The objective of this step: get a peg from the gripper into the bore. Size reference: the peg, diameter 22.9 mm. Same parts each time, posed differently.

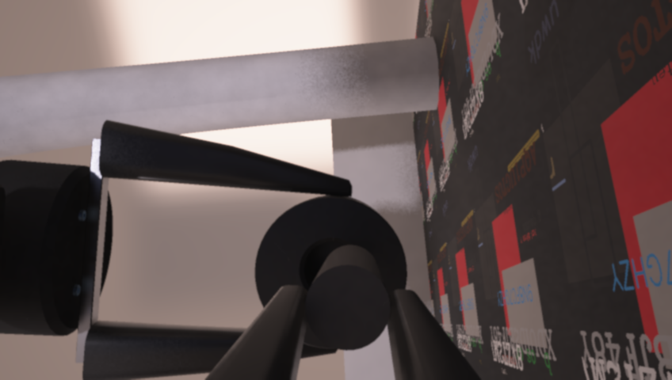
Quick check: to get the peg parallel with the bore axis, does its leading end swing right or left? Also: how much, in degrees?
left, 1°
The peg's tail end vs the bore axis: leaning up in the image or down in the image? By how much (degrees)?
up, 3°
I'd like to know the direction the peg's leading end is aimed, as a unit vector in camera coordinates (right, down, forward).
[0.04, 0.03, 1.00]

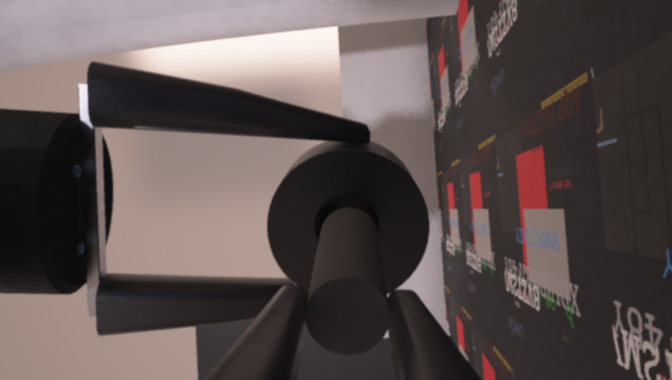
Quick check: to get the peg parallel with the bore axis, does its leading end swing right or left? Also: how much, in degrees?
0°
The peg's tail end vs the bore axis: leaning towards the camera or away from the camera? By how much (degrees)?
0°
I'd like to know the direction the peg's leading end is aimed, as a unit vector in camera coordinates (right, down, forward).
[0.03, -0.23, 0.97]

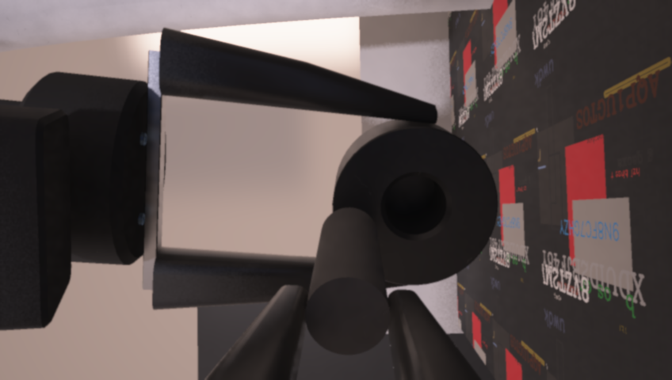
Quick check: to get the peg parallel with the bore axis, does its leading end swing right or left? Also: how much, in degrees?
0°
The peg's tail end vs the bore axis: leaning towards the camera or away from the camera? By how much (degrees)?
0°
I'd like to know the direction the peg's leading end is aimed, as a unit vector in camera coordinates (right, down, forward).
[0.03, -0.23, 0.97]

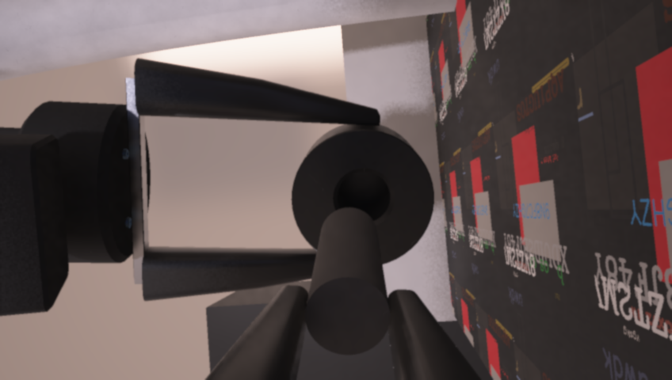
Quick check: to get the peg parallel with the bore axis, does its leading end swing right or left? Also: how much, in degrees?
0°
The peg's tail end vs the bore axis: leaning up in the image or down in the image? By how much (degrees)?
0°
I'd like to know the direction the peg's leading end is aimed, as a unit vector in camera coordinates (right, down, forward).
[0.03, -0.23, 0.97]
